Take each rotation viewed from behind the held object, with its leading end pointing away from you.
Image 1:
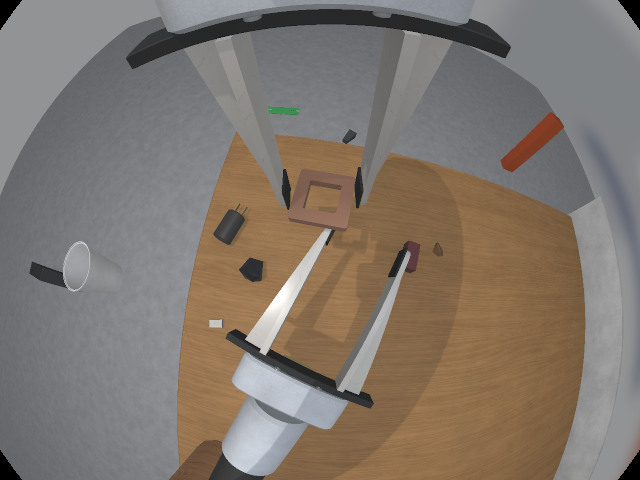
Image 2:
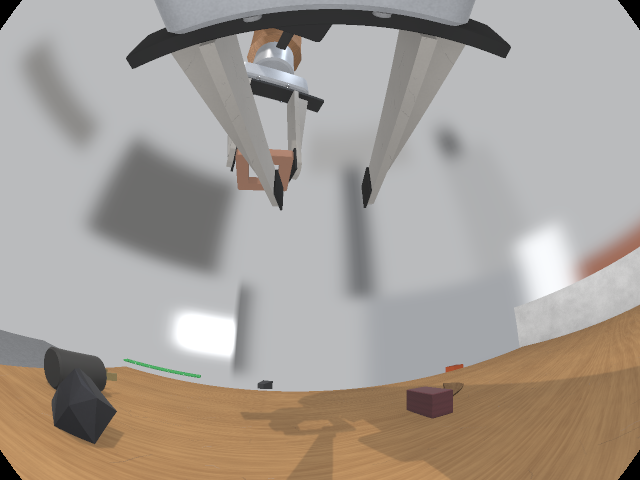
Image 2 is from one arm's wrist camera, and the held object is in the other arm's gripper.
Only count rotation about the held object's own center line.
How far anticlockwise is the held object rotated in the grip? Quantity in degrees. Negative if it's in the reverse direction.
-13
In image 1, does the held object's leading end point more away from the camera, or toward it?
Away
